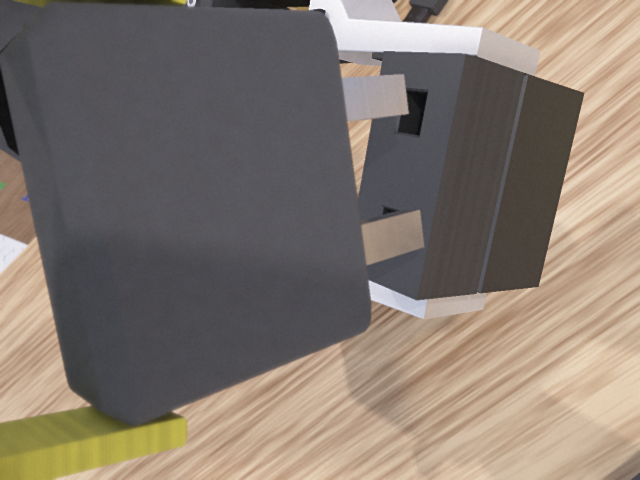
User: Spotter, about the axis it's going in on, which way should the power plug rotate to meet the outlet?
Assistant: Clockwise
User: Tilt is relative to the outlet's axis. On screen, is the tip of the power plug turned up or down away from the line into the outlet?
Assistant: up
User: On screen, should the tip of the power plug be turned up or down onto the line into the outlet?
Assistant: down
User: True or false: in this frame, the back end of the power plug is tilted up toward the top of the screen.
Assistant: False
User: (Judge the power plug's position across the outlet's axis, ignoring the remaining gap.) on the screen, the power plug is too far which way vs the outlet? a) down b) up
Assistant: b
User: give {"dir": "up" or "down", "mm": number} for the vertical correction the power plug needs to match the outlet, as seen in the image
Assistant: {"dir": "down", "mm": 1.8}
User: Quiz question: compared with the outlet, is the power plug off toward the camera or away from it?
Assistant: Toward it
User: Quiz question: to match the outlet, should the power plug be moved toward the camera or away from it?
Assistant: Away from it
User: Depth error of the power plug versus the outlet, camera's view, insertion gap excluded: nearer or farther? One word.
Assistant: nearer
